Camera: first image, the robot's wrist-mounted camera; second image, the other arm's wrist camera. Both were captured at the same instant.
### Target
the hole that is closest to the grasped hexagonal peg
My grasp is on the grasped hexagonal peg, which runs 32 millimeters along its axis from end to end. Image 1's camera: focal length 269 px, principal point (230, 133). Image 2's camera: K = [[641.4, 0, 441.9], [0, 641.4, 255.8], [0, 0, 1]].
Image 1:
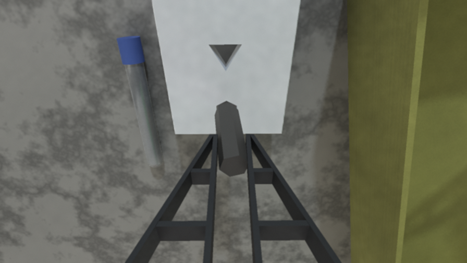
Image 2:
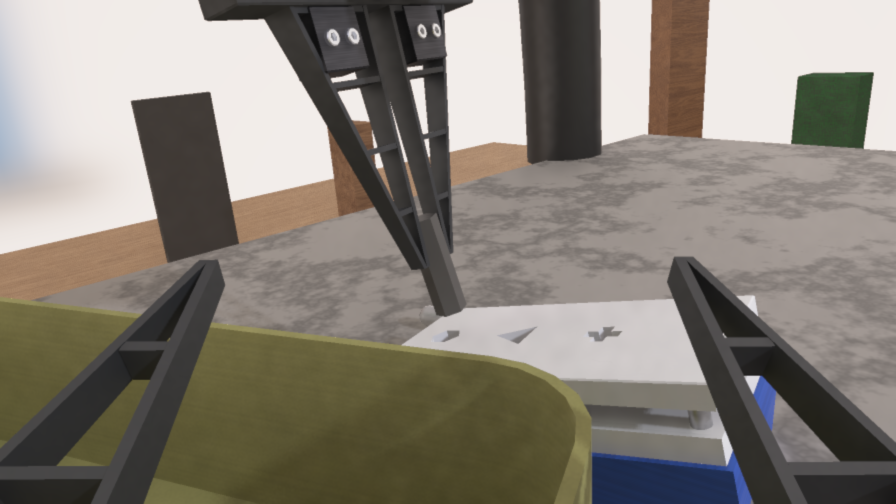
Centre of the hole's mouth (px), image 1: (226, 110)
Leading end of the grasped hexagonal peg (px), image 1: (226, 112)
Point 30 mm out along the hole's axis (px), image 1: (225, 155)
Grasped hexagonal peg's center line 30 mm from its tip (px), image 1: (233, 162)
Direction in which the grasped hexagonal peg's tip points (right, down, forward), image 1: [-0.10, -0.63, 0.77]
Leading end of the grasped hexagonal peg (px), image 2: (451, 309)
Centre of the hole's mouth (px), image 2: (445, 336)
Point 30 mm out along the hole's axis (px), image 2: (422, 250)
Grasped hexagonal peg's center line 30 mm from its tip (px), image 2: (422, 224)
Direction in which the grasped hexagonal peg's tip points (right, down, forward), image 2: [0.31, 0.91, 0.27]
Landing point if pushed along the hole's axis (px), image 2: (458, 336)
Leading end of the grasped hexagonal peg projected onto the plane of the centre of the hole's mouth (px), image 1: (226, 100)
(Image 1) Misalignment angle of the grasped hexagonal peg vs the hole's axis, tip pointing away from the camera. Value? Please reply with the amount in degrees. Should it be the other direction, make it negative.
0
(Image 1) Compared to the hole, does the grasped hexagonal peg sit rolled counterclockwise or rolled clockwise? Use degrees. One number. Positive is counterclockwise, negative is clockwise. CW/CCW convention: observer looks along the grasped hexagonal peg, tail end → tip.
-18
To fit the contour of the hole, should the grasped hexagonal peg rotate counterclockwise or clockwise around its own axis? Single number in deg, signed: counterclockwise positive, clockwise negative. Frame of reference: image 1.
18
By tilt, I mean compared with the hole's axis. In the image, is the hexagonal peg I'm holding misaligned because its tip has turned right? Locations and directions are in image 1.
No
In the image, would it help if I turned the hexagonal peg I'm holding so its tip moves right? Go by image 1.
Yes
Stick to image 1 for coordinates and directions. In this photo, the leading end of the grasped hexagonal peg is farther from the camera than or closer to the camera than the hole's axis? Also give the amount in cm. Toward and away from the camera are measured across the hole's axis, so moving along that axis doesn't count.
Closer, 0.54 cm
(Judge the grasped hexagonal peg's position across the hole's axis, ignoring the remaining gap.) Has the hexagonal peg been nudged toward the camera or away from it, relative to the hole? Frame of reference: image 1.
Toward it
